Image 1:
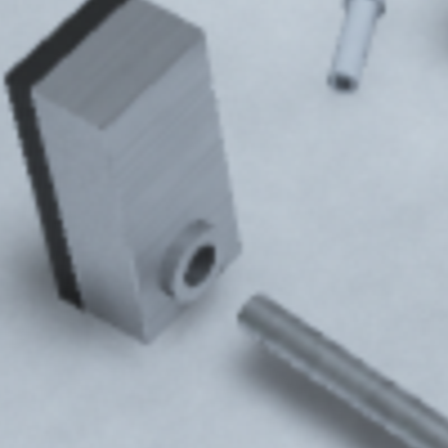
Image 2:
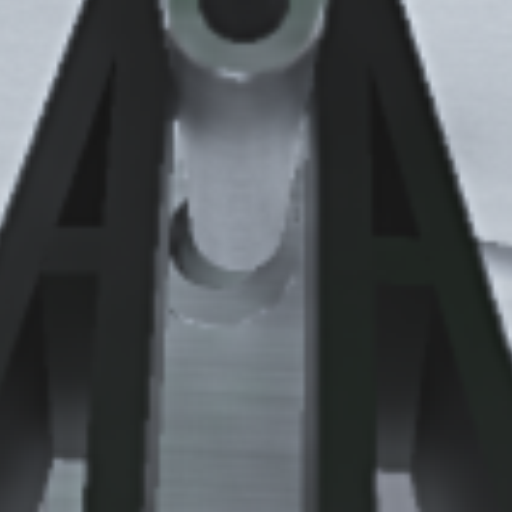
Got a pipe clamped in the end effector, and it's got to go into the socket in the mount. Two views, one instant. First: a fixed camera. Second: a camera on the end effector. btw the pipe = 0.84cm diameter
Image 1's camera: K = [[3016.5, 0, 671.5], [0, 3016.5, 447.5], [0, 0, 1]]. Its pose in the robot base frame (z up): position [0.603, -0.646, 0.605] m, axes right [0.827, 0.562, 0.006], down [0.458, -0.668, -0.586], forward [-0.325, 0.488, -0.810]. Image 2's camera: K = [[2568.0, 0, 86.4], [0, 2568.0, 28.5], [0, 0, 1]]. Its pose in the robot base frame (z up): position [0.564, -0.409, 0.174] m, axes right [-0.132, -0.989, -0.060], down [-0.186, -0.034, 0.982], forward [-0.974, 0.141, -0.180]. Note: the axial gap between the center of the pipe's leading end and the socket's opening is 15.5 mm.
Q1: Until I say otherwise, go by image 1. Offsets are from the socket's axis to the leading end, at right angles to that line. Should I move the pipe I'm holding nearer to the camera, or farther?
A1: I should move it farther.
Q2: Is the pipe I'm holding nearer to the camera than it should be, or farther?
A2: It's nearer than it should be.
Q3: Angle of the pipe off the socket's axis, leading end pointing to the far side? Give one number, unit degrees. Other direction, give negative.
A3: +1.9
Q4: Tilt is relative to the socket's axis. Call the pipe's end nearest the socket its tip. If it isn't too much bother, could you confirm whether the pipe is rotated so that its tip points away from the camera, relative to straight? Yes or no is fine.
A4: Yes
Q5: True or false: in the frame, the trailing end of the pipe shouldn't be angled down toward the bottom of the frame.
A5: True
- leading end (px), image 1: (251, 311)
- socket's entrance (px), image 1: (200, 265)
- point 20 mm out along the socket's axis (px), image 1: (280, 311)
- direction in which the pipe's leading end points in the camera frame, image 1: [-0.78, -0.51, 0.36]
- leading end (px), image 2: (237, 224)
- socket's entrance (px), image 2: (216, 239)
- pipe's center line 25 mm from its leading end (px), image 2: (238, 188)
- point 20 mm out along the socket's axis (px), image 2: (197, 214)
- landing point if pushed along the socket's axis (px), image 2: (249, 242)
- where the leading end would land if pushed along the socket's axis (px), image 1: (189, 276)
